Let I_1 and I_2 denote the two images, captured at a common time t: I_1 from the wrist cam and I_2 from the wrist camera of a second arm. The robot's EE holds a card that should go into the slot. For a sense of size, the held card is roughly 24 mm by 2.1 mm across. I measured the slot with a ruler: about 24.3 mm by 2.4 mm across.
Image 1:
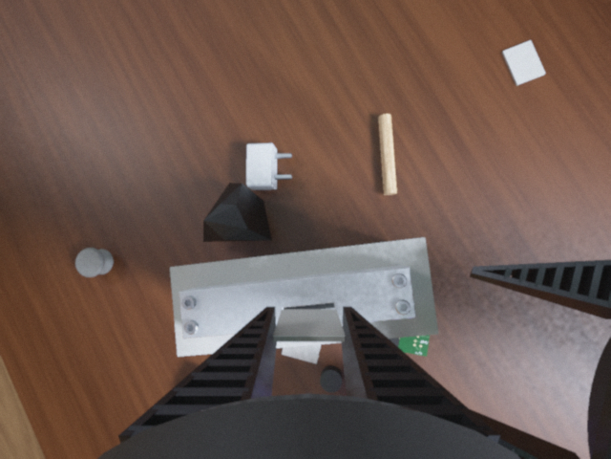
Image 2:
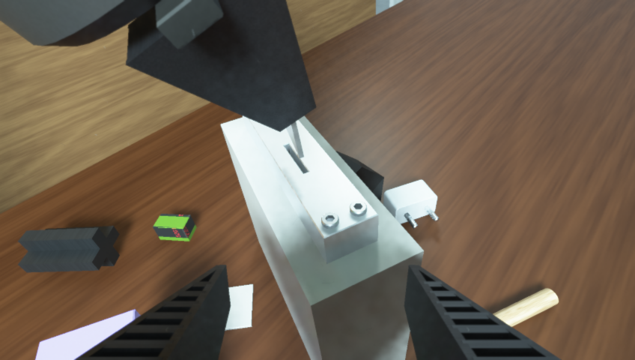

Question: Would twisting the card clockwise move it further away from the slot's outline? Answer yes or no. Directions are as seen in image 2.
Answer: Yes
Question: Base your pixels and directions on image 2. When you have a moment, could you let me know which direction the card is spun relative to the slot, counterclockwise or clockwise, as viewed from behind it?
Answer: Clockwise
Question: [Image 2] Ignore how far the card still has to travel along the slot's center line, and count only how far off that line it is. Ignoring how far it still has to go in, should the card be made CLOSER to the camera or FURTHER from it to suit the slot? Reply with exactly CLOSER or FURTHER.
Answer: FURTHER
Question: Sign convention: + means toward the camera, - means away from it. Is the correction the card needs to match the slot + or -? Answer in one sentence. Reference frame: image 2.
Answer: The correction is -.
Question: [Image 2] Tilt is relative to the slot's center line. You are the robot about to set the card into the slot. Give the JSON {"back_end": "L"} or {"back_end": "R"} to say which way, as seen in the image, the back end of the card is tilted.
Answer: {"back_end": "L"}
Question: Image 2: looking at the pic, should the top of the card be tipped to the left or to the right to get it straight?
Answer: right
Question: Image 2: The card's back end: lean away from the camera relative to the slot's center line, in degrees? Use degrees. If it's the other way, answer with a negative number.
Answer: -7
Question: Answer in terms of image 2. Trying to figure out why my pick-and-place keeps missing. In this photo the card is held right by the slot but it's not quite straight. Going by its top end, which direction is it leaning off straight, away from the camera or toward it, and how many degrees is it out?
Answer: Toward the camera, 7°
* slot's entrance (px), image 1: [308, 307]
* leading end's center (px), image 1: [309, 311]
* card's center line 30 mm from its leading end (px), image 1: [309, 336]
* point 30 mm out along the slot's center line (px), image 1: [299, 323]
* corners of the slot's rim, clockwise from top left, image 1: [282, 307], [334, 302], [334, 307], [283, 312]
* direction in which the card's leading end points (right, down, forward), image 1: [0.00, -0.03, 1.00]
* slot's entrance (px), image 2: [295, 157]
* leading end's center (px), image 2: [293, 140]
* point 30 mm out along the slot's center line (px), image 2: [285, 98]
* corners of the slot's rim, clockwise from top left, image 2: [283, 144], [288, 143], [308, 171], [303, 173]
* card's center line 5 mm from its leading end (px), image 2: [291, 131]
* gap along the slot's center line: 10 mm
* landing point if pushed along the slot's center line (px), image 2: [297, 159]
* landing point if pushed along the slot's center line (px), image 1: [311, 307]
